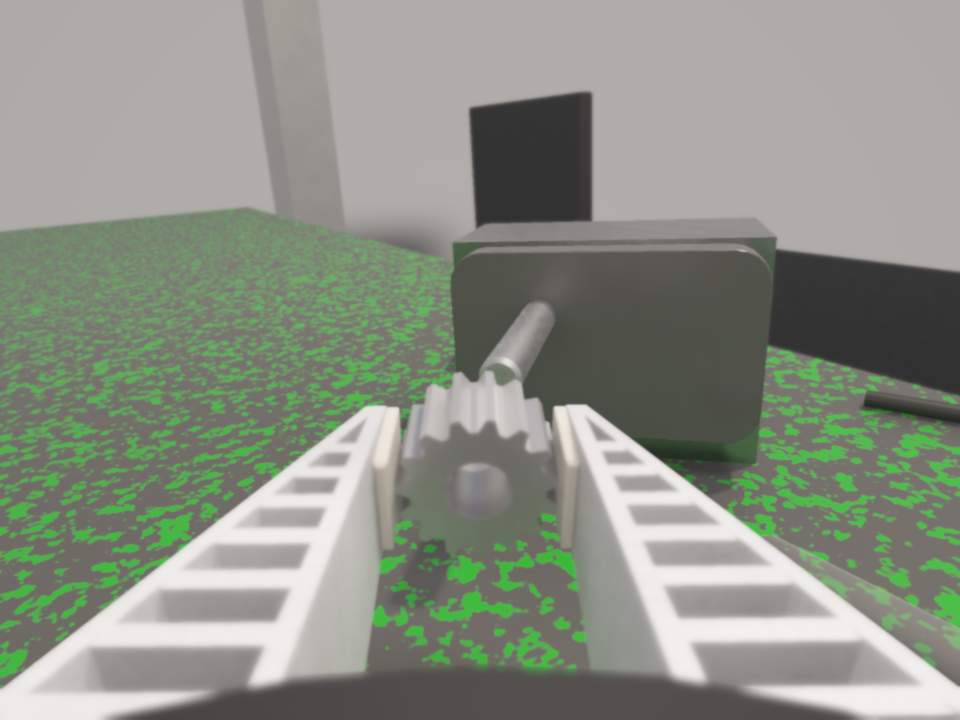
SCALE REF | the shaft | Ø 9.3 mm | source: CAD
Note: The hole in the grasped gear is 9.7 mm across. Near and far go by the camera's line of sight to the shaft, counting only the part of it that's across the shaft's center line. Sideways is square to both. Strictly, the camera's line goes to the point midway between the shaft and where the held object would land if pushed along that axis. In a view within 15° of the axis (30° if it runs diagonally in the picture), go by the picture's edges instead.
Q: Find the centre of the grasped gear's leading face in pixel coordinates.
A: (477, 435)
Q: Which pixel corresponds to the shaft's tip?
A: (499, 379)
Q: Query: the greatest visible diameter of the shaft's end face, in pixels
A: 36 px
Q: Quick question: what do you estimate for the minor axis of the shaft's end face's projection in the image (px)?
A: 32 px
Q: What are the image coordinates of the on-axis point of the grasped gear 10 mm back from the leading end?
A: (477, 471)
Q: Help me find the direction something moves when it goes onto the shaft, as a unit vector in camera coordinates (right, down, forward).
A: [0.25, -0.33, 0.91]
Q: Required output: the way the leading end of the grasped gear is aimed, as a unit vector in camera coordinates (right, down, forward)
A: [-0.01, -0.42, 0.91]
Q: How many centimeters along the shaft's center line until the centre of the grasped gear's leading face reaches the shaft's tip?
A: 2.98 cm
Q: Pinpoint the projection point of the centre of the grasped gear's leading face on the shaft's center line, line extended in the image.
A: (458, 444)
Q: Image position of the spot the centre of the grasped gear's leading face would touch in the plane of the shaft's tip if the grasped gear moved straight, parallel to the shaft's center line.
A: (514, 372)
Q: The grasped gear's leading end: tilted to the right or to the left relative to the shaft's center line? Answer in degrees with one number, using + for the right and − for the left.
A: -15.5
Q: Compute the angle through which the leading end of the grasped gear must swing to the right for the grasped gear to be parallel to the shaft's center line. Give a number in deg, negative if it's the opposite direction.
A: 15.5
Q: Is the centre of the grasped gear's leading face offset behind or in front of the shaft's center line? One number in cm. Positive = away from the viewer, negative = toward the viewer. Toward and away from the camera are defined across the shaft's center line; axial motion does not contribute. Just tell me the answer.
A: -0.32
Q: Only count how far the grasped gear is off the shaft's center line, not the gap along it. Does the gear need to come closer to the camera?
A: No.
